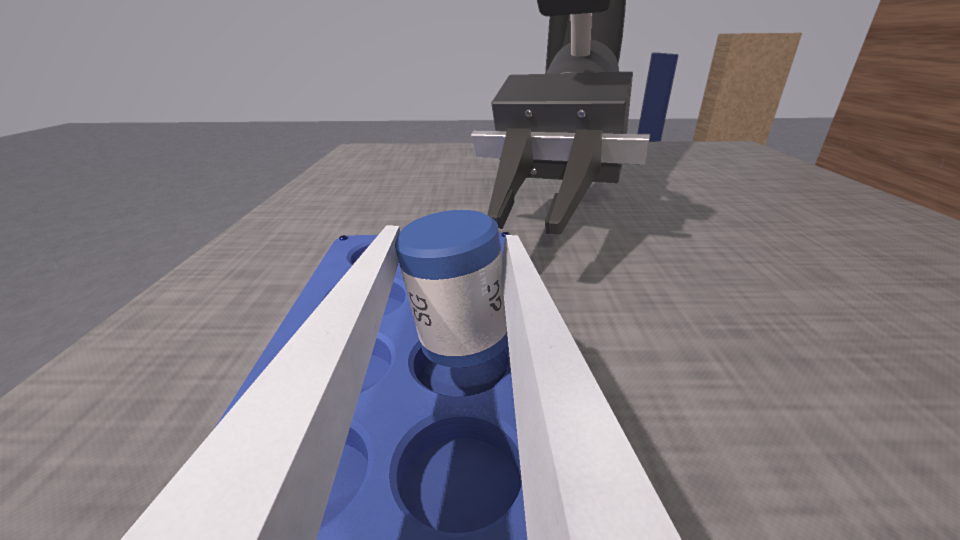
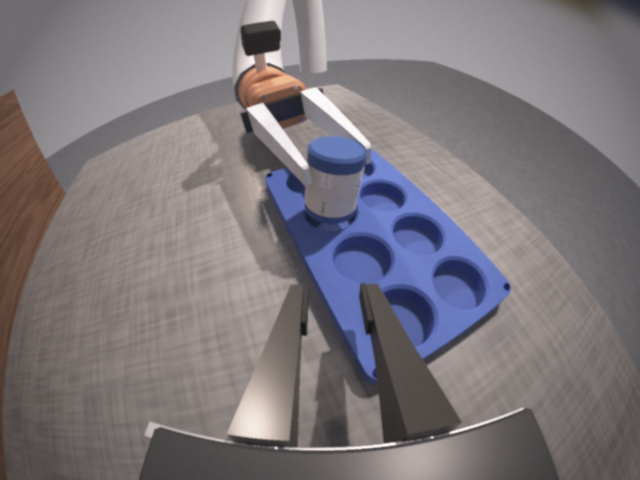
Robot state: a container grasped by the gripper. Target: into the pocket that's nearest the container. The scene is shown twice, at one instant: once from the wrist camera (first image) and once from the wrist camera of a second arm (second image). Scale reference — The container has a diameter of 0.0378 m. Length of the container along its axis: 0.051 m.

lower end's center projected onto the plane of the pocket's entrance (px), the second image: (329, 214)
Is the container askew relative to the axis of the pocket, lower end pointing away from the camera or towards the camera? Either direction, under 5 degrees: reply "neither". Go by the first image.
neither
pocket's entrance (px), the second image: (330, 210)
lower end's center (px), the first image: (466, 339)
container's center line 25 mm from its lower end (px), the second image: (333, 180)
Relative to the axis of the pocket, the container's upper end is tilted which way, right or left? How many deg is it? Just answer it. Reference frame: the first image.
7 degrees left
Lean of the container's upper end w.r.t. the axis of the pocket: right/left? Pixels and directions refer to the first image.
left
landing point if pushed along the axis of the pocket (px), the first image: (466, 350)
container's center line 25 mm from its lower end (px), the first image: (456, 289)
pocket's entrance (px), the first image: (460, 356)
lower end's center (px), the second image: (329, 208)
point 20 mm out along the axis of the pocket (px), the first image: (459, 318)
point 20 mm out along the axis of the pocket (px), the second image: (330, 190)
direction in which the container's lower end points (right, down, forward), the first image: [0.14, 0.86, 0.49]
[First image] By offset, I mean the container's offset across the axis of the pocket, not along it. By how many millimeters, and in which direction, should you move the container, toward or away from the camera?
3.7 mm toward the camera
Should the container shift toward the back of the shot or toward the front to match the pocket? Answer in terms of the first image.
Toward the front
